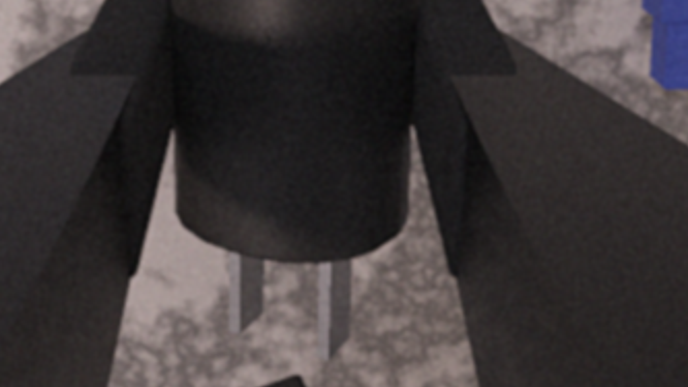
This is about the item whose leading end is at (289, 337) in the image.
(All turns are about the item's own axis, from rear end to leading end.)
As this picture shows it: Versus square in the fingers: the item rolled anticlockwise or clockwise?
clockwise
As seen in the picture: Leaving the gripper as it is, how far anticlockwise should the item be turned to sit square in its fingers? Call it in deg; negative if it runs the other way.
28
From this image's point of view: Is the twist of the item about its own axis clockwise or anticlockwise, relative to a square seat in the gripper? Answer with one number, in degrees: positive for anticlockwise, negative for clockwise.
-28
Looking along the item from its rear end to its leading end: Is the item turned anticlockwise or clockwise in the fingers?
clockwise
